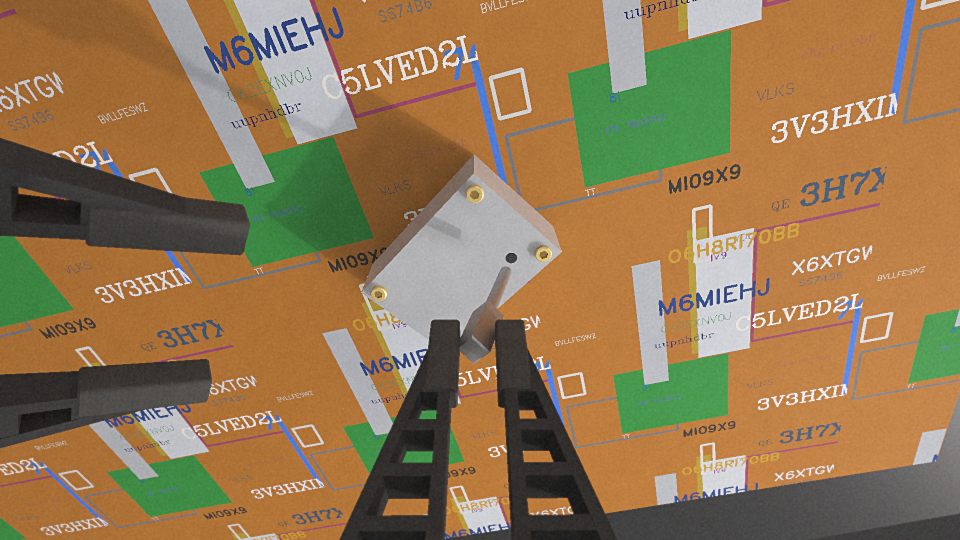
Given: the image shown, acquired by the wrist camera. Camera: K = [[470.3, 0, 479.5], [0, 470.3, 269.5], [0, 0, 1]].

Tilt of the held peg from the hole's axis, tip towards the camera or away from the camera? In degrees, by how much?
away, 3°
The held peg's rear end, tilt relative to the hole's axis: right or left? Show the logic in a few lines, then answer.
Tip at [505, 271]
50 mm back along its center line: [473, 349]
If it were straight, that would be at [514, 354]
The difference has a component of 41.0 px left
At about 3.31 px/mm, that's 41.0 / 3.31 = 12.4 mm
Its rear end leans asin(12.4 / 50) = 14° that way, so its tip points right
Final answer: left
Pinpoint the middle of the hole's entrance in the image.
[511, 258]
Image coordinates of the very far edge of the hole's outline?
[511, 263]
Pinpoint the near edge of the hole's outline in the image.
[510, 252]
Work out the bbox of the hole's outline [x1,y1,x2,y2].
[505, 252, 517, 263]
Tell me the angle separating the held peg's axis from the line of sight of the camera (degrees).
31°
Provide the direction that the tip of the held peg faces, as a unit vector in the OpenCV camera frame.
[0.25, -0.47, 0.85]
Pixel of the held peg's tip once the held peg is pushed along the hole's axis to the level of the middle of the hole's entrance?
[504, 258]
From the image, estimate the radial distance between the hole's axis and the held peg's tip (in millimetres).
2.8 mm
